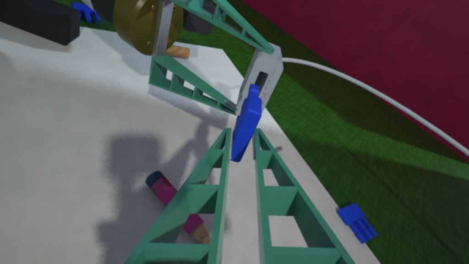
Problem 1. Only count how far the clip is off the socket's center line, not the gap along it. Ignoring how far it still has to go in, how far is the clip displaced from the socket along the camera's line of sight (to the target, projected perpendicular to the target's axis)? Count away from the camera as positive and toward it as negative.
-3 mm

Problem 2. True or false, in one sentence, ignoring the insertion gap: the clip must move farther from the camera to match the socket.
True, it must move farther from the camera.

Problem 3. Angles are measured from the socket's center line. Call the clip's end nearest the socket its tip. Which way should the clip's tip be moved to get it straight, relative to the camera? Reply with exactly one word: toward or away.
toward

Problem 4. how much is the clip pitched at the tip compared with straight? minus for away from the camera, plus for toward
-2°

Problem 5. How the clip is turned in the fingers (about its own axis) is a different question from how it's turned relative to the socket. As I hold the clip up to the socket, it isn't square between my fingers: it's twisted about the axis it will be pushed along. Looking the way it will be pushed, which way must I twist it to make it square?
Counterclockwise

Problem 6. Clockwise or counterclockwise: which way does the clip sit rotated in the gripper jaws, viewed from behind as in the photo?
Clockwise

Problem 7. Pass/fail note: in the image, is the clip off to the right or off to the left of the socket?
Off to the left

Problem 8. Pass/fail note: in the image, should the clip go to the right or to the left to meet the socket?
To the right

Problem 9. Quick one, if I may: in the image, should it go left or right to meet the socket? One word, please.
right
